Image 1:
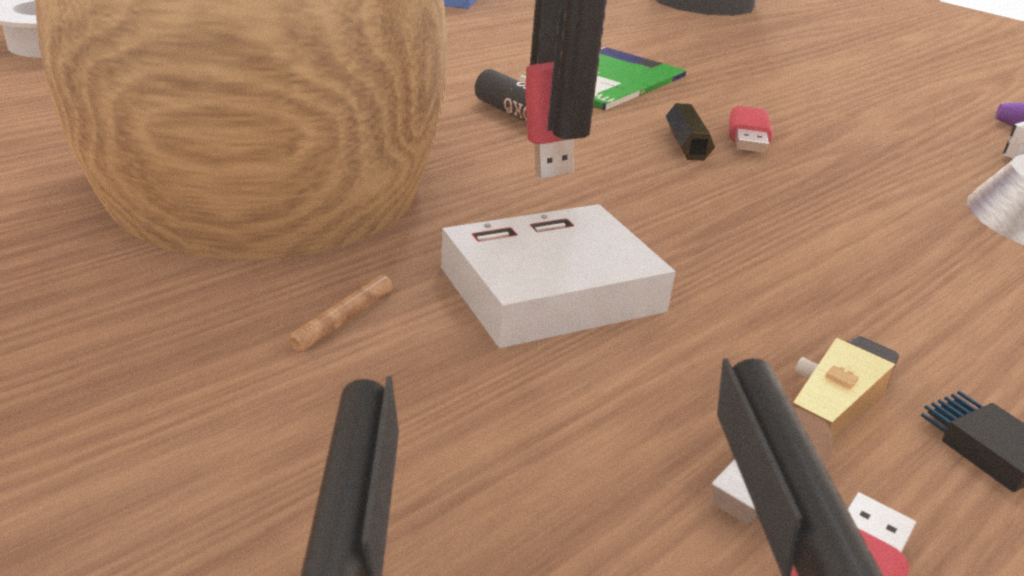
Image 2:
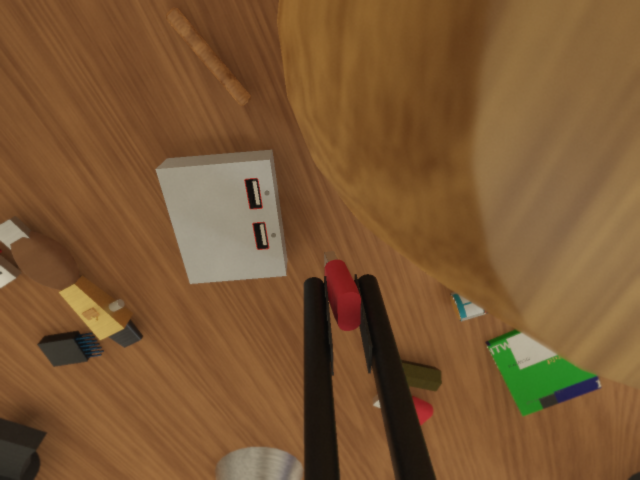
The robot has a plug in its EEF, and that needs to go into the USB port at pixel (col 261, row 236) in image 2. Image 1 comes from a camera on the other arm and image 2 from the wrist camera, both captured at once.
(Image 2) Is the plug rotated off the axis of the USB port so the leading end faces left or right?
left
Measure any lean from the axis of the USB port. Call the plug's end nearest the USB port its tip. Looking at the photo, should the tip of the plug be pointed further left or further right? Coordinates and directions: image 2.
It should be pointed further right.
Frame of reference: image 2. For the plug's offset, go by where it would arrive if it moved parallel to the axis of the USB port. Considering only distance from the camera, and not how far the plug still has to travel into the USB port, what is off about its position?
It is too far from the camera
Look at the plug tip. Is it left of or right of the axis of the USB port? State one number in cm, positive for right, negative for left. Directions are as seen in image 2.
2.89
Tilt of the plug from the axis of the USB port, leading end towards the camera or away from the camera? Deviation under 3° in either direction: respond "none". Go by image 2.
away
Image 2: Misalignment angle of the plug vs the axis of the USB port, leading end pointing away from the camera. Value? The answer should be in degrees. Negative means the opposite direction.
5
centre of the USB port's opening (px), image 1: (552, 225)
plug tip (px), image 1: (554, 174)
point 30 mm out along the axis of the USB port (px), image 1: (562, 129)
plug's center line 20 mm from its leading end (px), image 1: (553, 113)
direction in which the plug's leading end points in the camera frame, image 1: [0.05, 0.89, 0.45]
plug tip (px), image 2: (329, 263)
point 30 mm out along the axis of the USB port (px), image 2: (252, 278)
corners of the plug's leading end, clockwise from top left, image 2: (323, 251), (334, 250), (335, 275), (324, 276)
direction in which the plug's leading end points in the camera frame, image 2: [-0.17, -0.41, 0.90]
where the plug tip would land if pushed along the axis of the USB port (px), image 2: (329, 260)
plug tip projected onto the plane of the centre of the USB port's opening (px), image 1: (554, 181)
